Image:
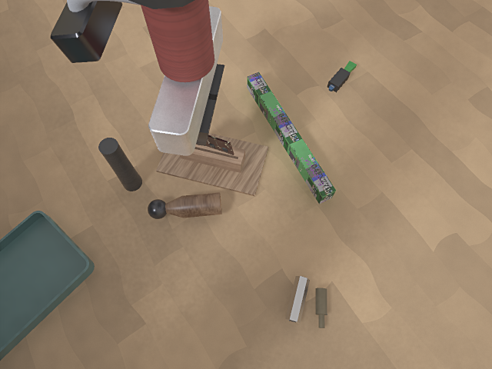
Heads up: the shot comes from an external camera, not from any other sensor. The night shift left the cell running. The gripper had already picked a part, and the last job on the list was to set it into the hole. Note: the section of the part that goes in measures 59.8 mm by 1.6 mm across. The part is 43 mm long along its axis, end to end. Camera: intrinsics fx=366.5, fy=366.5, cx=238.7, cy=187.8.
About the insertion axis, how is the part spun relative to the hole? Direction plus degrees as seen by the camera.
CW 5°
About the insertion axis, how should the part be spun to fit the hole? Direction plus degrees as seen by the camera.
CCW 5°
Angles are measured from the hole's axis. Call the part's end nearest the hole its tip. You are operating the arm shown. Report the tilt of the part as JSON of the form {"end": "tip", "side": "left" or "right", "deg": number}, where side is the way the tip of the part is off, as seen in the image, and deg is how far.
{"end": "tip", "side": "right", "deg": 6}
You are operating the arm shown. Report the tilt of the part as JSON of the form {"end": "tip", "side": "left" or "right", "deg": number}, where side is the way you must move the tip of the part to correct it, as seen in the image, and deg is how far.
{"end": "tip", "side": "left", "deg": 6}
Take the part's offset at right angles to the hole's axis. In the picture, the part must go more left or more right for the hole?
More right
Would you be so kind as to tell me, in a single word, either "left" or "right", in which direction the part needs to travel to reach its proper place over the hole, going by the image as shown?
right
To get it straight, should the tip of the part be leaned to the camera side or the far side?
Lean it 13° to the camera side.
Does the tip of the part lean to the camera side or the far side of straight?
It leans to the far side, by 13°.
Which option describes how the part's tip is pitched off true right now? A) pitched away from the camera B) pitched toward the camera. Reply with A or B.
A
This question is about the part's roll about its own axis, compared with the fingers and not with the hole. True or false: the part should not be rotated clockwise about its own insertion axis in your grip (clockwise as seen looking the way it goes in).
True
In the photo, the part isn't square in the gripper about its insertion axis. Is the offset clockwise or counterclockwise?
Clockwise
